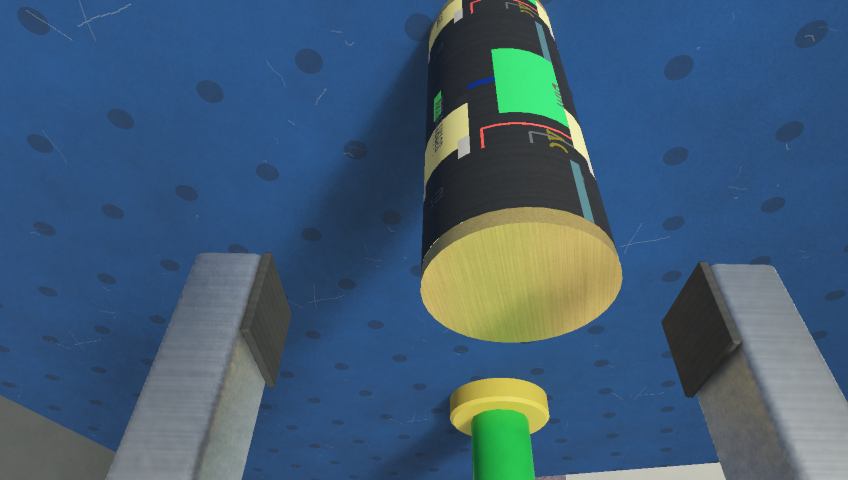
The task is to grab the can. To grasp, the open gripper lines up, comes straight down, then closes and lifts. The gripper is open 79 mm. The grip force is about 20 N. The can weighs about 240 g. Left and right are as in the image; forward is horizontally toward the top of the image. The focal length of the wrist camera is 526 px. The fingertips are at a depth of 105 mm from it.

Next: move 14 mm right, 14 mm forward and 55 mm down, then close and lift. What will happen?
The fingers miss it, and close on air.
